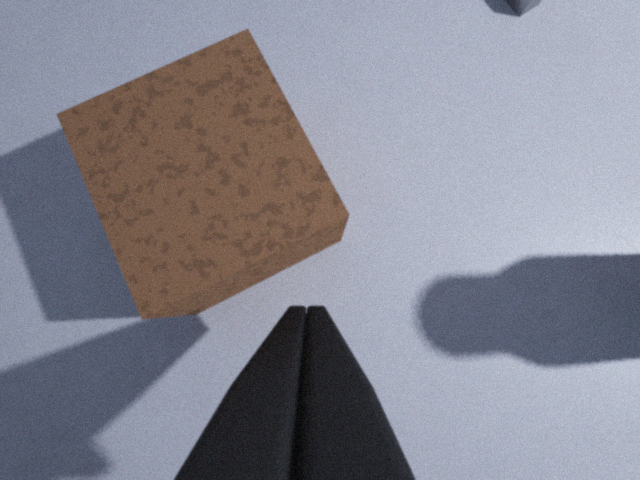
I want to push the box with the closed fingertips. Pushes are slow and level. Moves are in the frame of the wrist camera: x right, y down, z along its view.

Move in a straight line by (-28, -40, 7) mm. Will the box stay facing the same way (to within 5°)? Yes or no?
Yes

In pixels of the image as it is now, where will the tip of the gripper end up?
(223, 193)

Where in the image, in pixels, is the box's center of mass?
(219, 186)
